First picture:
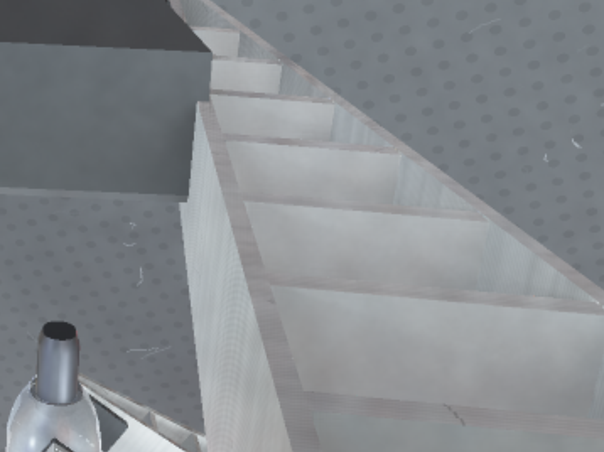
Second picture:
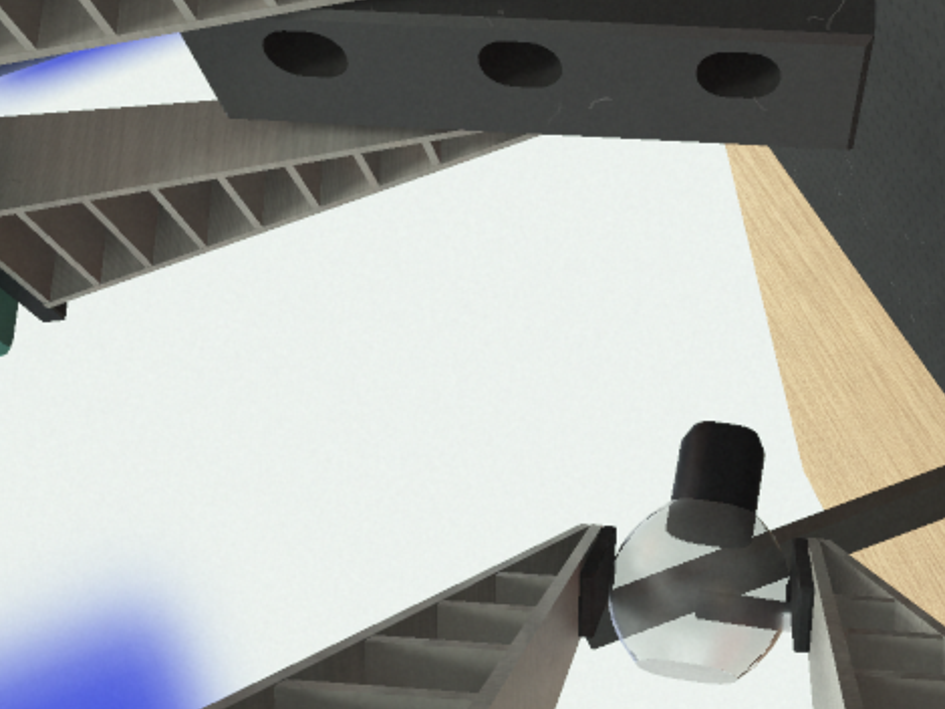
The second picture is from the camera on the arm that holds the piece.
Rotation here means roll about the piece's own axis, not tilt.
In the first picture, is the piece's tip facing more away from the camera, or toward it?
toward
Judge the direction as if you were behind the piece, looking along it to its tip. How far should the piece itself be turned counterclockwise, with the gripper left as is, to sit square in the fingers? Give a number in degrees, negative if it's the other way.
0
